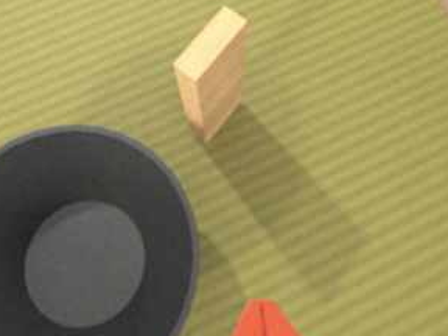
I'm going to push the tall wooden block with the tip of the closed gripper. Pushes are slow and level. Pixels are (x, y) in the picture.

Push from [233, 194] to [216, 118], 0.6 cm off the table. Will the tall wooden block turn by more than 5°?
Yes.
